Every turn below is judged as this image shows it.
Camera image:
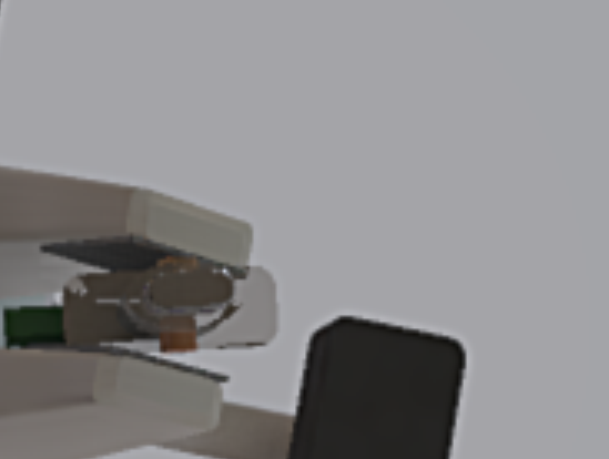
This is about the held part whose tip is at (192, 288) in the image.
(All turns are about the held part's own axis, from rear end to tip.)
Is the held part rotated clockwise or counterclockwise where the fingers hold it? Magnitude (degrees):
Counterclockwise, 14.9 degrees

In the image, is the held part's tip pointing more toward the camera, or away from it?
Toward
